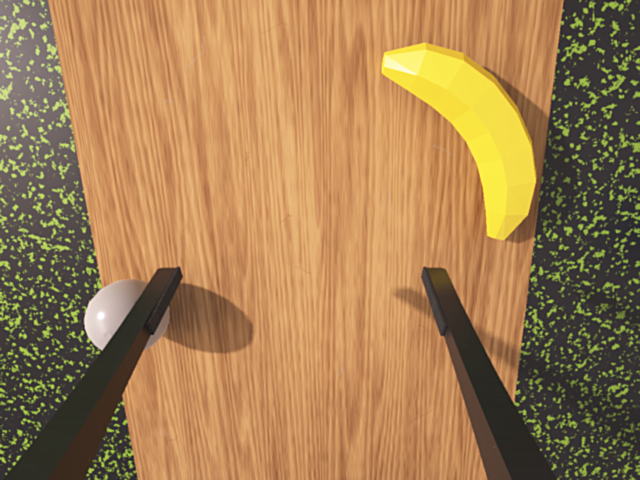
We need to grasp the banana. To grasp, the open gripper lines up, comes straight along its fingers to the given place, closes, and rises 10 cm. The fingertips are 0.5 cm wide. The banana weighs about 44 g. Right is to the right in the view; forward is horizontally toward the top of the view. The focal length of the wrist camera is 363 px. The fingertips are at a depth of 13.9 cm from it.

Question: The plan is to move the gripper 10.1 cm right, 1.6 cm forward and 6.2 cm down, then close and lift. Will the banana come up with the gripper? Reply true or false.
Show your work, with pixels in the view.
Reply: Open fingertips: (410, 205) and (585, 205)
Their height above the table: 0.7 cm
Way in: clear.
The fingers overlap it by 1.2 cm from their tips.
Width at the pads: 2.2 cm
Once gripped, the pads press on it about 10° from head-on.
Weight: about 44 g
Center of mass: (480, 131)
The pads can hold that.
Answer: true
